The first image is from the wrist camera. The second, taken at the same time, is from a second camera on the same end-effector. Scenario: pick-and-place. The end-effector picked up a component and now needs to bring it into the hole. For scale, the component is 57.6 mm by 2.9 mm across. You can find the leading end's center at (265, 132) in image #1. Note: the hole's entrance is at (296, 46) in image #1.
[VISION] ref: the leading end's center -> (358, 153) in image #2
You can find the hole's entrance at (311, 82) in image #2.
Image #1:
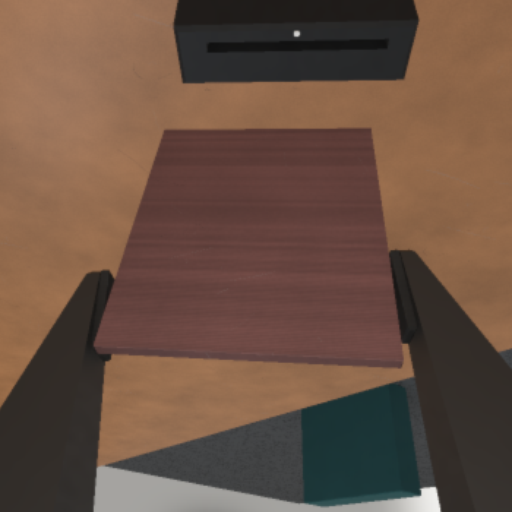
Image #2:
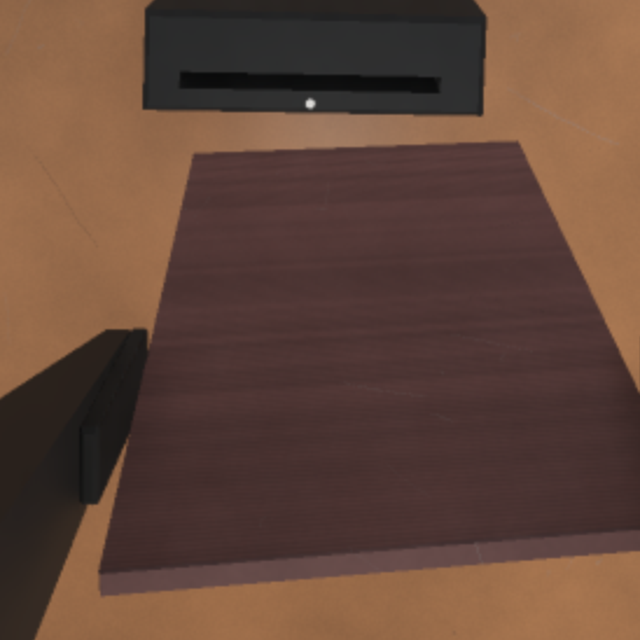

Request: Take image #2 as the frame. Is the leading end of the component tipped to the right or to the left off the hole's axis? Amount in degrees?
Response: Left, 2.5°

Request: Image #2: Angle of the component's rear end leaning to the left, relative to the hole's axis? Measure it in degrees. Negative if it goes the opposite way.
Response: -2.5

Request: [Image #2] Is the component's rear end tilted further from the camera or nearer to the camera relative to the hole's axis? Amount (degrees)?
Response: Further, 8.6°

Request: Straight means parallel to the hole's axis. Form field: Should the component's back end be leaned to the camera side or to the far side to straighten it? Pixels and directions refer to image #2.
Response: The back end should be leaned 8.6° to the camera side.

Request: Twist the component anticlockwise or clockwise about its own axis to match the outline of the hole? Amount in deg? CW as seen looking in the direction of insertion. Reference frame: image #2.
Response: Clockwise, 2.0°

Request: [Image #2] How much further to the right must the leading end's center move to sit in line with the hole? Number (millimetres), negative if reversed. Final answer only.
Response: -9.6

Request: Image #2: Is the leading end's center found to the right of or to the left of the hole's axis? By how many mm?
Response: Right, 9.6 mm

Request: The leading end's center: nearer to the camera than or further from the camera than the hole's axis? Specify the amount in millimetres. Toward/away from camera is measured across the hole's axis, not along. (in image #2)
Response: 0.0 mm

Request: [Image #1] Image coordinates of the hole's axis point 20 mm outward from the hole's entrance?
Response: (297, 86)

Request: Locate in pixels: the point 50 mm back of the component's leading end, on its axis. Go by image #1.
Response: (251, 271)

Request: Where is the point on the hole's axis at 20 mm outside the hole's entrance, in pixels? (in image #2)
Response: (308, 114)

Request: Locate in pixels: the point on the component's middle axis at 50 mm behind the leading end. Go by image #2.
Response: (387, 382)

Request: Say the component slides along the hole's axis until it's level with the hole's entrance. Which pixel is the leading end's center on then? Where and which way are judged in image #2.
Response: (353, 82)

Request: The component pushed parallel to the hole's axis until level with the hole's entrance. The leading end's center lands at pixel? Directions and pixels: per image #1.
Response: (266, 47)

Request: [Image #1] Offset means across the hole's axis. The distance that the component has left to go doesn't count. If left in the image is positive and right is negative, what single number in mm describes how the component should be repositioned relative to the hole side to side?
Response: -9.6 mm

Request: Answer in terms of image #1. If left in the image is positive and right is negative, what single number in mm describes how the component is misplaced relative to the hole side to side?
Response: +9.6 mm
